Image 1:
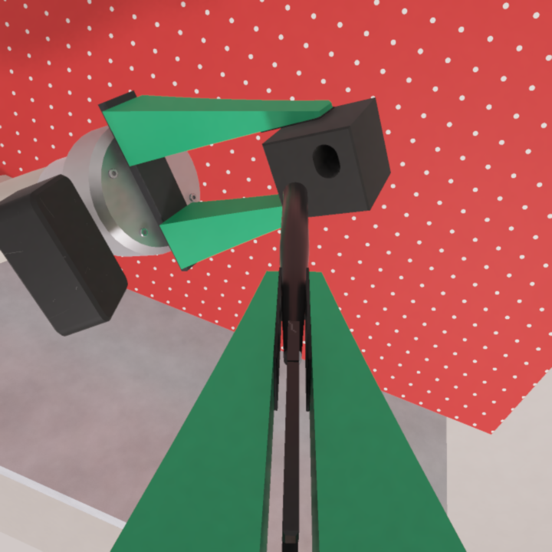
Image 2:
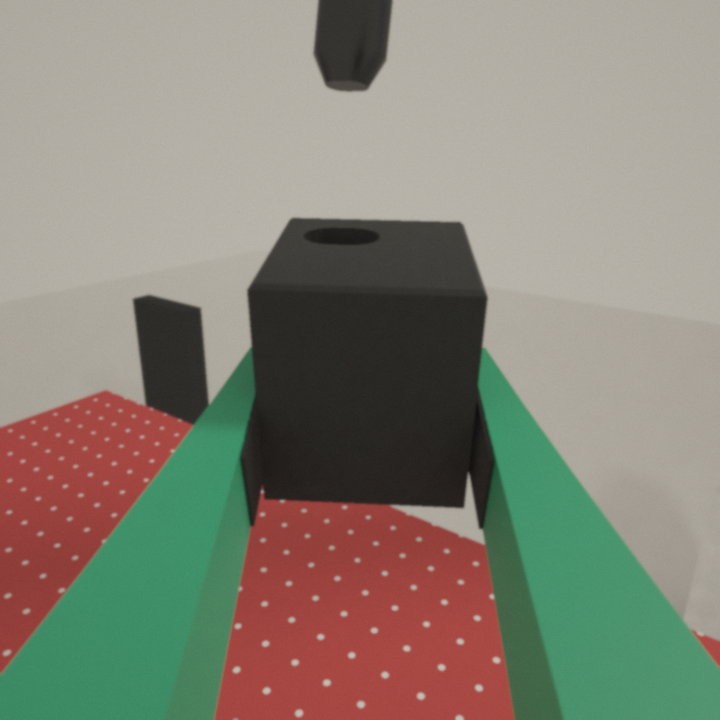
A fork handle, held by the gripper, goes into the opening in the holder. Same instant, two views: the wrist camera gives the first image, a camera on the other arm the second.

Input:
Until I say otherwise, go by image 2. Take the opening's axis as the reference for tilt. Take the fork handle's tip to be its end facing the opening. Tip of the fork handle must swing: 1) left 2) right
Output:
2
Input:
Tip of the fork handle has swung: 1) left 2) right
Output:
1
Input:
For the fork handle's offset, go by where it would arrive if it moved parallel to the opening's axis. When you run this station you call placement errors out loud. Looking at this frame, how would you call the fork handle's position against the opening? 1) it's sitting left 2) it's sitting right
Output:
2
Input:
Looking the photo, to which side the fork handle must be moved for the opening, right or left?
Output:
Left
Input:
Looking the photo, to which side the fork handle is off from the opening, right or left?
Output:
Right
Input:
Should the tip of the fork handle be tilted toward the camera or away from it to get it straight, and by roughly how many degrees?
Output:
Away from the camera, 20°
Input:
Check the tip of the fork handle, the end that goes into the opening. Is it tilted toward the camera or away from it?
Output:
Toward the camera
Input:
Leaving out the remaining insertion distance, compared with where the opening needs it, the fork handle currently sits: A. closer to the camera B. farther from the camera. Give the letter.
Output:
A
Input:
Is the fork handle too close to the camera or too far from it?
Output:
Too close
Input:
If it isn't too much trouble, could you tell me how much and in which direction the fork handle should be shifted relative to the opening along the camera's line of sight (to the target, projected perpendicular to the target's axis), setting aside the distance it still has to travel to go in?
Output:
3.5 mm away from the camera
